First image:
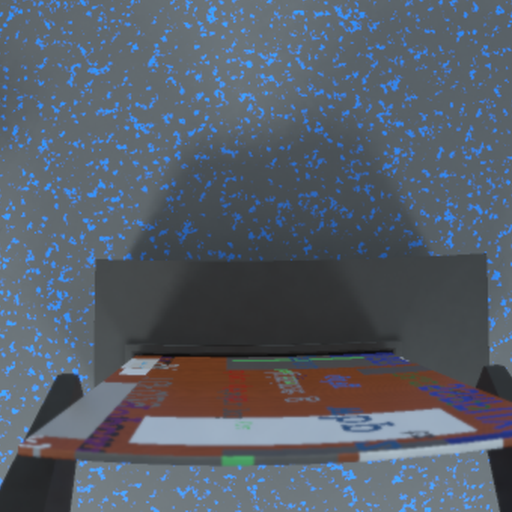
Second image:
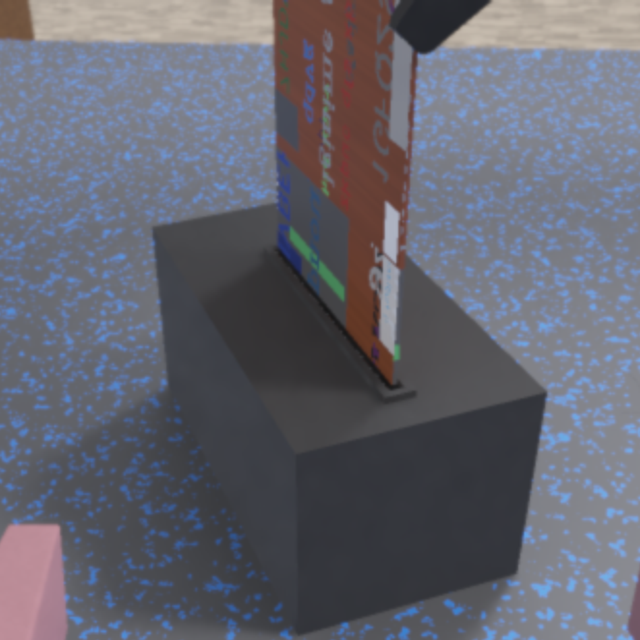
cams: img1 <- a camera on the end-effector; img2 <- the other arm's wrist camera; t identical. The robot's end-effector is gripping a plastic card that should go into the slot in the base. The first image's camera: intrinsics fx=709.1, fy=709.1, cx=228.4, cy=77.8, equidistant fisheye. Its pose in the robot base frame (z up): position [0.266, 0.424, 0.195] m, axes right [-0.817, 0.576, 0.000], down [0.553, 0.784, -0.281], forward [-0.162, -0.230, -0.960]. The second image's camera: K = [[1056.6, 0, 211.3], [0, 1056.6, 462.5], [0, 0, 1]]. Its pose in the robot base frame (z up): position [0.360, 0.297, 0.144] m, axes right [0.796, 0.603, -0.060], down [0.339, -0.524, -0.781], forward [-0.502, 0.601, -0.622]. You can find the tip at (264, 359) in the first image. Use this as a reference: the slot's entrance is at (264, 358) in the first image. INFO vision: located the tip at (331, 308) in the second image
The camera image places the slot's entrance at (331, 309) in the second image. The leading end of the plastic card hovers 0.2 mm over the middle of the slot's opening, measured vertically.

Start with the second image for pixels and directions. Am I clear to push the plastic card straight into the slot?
Yes. It's lined up and straight, so push it straight in.
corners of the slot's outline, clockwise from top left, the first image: (135, 353), (391, 350), (391, 358), (135, 362)
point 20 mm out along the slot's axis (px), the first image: (270, 370)
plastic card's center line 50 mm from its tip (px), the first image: (281, 397)
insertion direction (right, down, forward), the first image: [0.00, 0.28, 0.96]
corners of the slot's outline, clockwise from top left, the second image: (275, 248), (284, 246), (400, 385), (389, 387)
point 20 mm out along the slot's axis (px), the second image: (332, 208)
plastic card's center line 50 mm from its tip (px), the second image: (335, 27)
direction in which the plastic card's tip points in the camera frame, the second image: [0.06, 0.78, 0.62]
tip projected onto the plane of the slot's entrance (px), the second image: (331, 309)
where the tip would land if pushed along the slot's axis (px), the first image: (264, 358)
